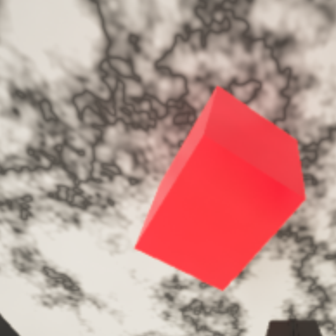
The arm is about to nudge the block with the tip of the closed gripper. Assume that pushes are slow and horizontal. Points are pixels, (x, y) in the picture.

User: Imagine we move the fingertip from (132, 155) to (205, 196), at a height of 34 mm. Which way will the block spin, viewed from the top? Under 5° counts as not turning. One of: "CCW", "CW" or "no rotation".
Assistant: no rotation
